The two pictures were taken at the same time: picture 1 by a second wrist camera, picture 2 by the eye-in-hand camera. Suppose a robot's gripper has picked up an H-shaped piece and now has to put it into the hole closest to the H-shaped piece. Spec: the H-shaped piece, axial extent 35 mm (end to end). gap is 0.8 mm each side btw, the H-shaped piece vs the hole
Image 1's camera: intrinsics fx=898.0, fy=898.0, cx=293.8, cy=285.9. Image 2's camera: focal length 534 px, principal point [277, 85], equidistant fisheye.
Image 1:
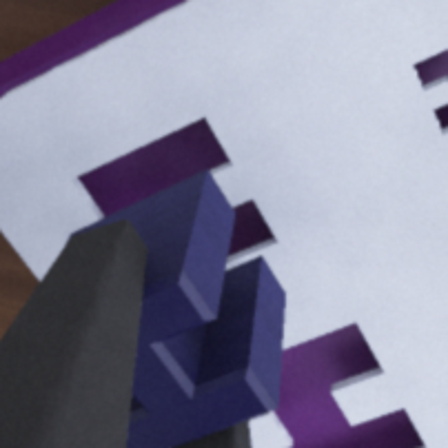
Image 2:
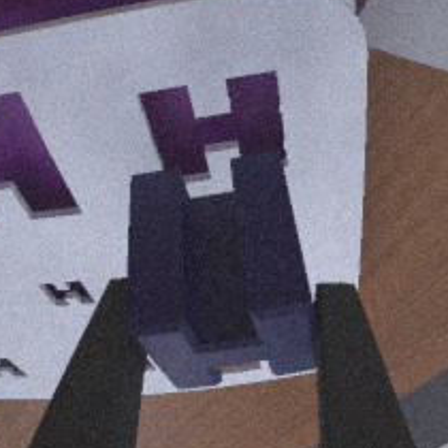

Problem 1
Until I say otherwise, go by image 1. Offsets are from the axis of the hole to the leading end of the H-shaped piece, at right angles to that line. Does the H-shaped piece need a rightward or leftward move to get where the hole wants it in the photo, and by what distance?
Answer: Leftward, 3.4 mm

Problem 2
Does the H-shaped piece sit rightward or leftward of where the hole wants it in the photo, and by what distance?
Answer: Rightward, 3.4 mm

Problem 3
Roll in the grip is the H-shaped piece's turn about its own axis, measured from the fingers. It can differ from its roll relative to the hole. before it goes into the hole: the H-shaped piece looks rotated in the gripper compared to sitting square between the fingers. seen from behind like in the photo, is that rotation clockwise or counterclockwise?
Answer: counterclockwise
